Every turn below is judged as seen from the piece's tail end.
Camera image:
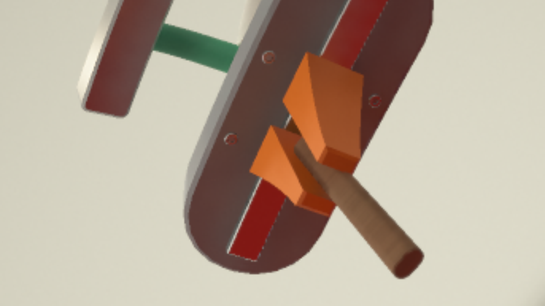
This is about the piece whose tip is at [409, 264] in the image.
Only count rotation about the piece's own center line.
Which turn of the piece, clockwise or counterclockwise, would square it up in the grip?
Clockwise
